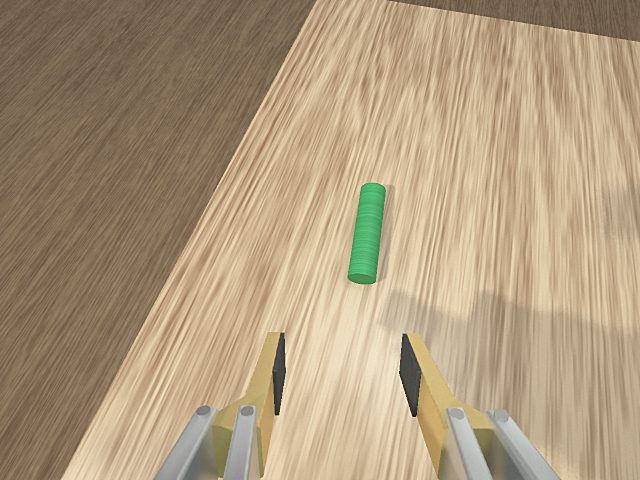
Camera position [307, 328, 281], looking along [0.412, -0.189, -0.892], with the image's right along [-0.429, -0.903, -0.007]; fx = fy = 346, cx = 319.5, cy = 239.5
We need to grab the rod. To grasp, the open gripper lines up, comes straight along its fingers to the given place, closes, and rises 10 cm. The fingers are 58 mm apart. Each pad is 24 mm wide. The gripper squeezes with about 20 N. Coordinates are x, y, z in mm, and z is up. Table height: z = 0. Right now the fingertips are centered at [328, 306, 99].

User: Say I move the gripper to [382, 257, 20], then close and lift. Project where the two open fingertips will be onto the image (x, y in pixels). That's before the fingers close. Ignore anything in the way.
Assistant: [325, 277] and [397, 278]

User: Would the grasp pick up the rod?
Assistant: No.

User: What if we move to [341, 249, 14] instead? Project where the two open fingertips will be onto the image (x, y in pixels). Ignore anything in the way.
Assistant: [358, 321] and [434, 322]

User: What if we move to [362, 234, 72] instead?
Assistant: [370, 261] and [459, 262]

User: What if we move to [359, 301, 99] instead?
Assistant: [271, 293] and [378, 294]

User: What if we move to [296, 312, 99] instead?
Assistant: [301, 423] and [426, 424]

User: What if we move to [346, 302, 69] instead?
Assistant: [285, 329] and [381, 330]

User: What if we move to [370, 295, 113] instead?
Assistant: [271, 263] and [382, 263]

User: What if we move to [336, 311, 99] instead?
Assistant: [271, 341] and [384, 342]

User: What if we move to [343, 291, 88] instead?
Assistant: [302, 317] and [405, 318]
